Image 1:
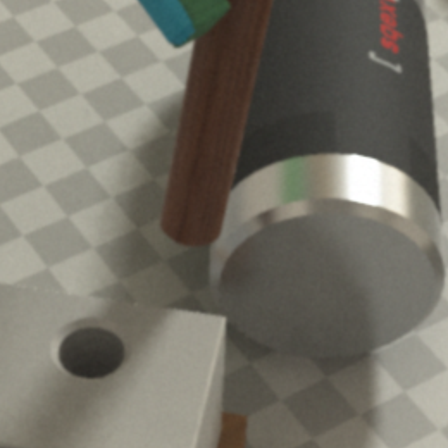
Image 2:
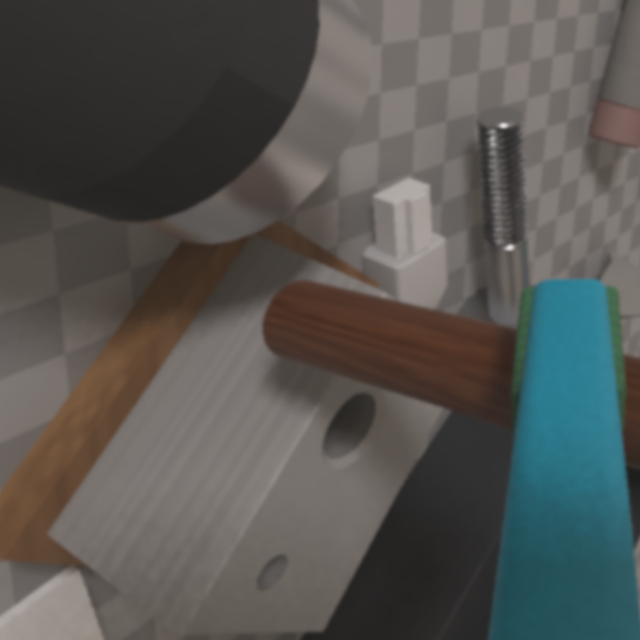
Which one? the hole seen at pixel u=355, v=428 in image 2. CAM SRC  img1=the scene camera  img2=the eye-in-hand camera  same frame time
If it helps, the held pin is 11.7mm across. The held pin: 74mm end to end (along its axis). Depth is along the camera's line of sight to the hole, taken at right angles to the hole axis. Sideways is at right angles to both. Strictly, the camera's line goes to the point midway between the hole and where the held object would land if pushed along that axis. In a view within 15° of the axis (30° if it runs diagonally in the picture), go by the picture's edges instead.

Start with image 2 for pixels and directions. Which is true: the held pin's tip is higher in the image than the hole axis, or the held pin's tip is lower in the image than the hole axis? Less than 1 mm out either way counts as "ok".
Higher
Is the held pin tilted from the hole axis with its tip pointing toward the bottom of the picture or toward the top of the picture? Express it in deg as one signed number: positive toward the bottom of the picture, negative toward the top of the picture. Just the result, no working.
6
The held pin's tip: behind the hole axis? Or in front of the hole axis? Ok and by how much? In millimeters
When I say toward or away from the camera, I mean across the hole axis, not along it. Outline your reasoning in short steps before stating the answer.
Image 2: tip at (291,317), hole at (355,428)
Image 1: tip at (189,232), hole at (91,348)
Let g be the gap along the axis, d the offset away from image 2's camera, and s the offset downward in image 2
s ≈ -10.1 mm
In image 2 it looks -17.0 mm out along the axis: 0.82 g + 0.57 d + 0.02 s = -17.0
In image 1 it looks 20.5 mm out along the axis: 0.64 g - 0.73 d + 0.24 s = 20.5
Solving: g = 0.8 mm, d = -30.7 mm
Answer: 30.7 mm in front
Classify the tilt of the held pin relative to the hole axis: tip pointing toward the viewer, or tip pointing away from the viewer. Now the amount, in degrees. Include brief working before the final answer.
Tip at (291,317)
30 mm back along its center line: (437,356)
If it were straight, that would be at (445,393)
The difference has a component of 20.5 px toward the viewer
At about 3.98 px/mm, that's 20.5 / 3.98 = 5.2 mm
Its back end leans asin(5.2 / 30) = 10° that way, so its tip points away from the viewer
Answer: 10° away
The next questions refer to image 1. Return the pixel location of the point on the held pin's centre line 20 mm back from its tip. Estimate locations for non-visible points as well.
(207,145)
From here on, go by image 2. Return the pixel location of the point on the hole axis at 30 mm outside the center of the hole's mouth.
(490,501)
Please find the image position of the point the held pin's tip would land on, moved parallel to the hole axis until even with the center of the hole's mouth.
(286,314)
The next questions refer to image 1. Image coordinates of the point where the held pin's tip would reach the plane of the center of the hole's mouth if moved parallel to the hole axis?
(189,236)
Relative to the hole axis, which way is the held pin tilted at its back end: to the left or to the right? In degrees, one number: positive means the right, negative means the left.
9
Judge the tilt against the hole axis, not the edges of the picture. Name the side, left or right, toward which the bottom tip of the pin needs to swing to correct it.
right
